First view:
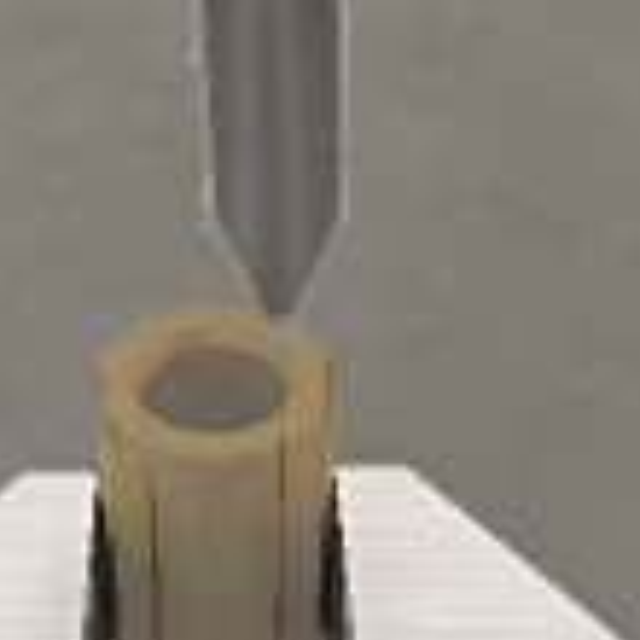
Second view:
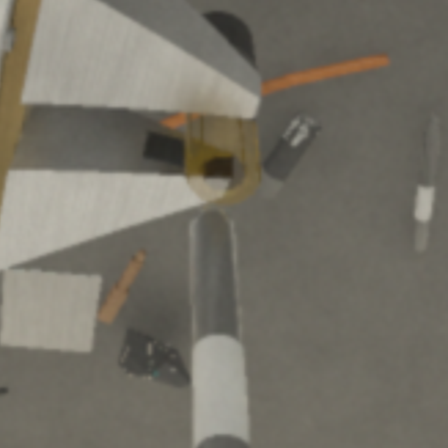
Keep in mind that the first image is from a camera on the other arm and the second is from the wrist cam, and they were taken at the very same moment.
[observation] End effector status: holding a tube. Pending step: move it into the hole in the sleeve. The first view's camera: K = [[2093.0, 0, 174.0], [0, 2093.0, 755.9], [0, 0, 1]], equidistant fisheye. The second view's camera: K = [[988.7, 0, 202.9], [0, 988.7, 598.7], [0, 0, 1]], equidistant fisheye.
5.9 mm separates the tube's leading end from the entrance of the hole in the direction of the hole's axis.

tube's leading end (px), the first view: [280, 318]
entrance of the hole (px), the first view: [215, 377]
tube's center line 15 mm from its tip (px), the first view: [273, 110]
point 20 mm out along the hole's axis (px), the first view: [211, 109]
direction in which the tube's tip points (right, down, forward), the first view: [0.06, 0.64, 0.77]
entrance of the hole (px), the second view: [223, 175]
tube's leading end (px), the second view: [210, 206]
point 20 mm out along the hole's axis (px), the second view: [226, 234]
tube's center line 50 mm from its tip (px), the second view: [219, 377]
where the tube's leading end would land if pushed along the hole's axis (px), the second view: [210, 189]
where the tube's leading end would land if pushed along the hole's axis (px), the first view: [279, 393]
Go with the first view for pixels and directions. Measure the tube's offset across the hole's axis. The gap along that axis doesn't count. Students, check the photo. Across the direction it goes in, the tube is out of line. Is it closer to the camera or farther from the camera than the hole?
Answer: Closer
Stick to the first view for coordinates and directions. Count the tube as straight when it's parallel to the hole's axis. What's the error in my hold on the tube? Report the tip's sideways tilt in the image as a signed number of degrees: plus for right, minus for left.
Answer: 2°
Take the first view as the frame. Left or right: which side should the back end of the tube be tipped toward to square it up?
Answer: Right
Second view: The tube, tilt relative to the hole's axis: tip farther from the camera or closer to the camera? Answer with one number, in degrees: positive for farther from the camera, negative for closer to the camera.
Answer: 2
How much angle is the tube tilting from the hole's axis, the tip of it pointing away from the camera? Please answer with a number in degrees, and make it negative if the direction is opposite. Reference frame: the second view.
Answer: 2
